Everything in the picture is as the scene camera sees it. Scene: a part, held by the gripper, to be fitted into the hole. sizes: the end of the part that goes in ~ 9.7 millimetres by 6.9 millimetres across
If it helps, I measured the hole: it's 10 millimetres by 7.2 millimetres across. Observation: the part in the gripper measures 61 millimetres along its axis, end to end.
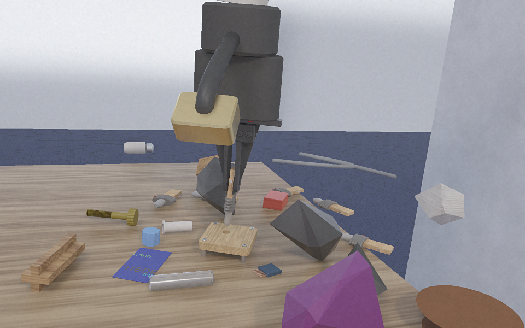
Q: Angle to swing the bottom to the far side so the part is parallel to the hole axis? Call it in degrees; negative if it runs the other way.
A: 3

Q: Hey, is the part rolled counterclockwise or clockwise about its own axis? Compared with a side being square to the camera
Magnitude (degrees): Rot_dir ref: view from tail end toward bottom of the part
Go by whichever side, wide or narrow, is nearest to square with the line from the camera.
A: Hard to tell from this view: somewhere between 23° clockwise and 27° counterclockwise. I'd look again from closer, or from another side.

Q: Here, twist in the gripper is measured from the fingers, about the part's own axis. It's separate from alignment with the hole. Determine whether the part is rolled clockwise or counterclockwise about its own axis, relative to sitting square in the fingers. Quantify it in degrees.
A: Hard to tell from this view: somewhere between 8° clockwise and 42° counterclockwise. A closer look or another angle would help.

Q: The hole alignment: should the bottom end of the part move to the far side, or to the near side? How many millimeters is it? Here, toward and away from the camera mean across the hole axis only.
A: Unclear from this view: probably between 4.0 mm to the near side and 7.0 mm to the far side. A closer look or another angle would help.

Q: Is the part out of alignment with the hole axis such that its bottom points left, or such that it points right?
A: left

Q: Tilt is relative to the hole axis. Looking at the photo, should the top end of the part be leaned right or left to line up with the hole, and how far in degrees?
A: Left, 3°

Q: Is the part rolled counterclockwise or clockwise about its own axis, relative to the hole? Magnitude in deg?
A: Can't tell exactly from this view: somewhere between 32° clockwise and 18° counterclockwise. A closer look or another angle would help.
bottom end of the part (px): (227, 224)
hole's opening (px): (226, 231)
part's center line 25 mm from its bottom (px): (230, 201)
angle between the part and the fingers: 5°
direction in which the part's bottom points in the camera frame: [-0.13, 0.97, 0.22]
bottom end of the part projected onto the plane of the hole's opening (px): (226, 231)
